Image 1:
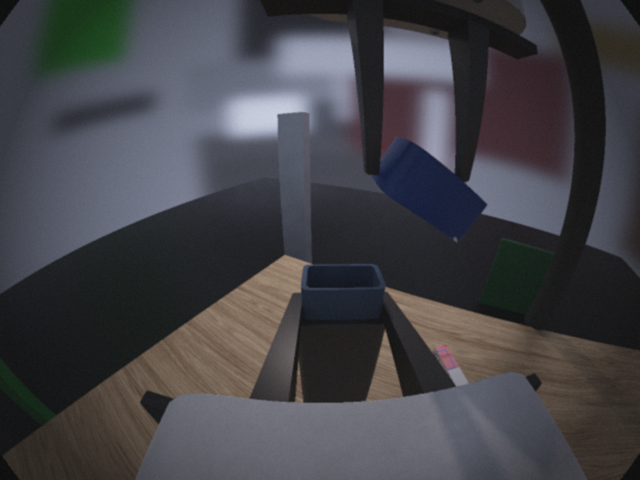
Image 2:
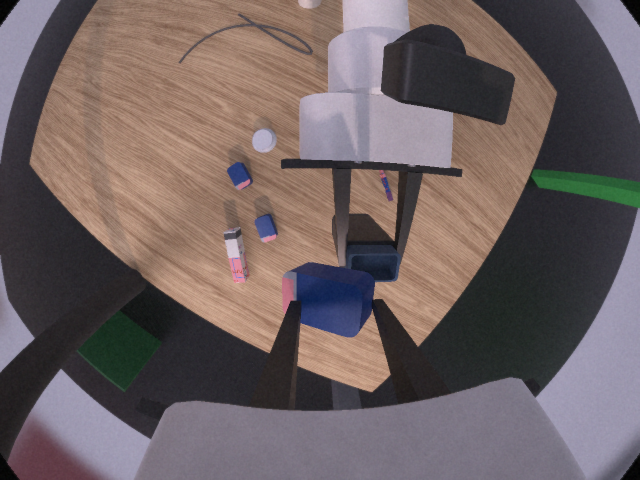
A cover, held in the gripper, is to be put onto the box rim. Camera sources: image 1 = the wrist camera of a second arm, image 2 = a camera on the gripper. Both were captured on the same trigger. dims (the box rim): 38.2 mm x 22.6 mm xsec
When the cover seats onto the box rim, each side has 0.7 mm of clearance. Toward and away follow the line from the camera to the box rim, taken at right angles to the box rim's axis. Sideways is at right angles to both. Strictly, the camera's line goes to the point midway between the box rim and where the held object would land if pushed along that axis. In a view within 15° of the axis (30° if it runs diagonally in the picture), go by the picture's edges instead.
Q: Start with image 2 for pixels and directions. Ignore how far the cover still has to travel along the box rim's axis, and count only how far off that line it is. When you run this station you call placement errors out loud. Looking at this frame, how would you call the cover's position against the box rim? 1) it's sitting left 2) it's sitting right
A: 1
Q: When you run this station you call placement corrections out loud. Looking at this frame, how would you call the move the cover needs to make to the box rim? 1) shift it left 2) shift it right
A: 2
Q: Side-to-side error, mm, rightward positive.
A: -27.3 mm
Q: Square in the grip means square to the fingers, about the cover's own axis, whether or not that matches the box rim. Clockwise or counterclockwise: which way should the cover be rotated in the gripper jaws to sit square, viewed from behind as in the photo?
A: Counterclockwise
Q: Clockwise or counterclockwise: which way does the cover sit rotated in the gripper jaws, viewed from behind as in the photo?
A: Clockwise
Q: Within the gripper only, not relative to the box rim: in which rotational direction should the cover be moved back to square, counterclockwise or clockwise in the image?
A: Counterclockwise
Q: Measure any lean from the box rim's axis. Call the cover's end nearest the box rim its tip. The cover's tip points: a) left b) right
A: b
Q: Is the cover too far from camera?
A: No
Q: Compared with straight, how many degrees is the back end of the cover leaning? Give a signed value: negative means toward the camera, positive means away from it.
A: -18°
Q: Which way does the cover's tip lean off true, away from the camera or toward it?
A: Away
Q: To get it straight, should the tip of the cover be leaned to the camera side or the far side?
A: Lean it 18° to the camera side.
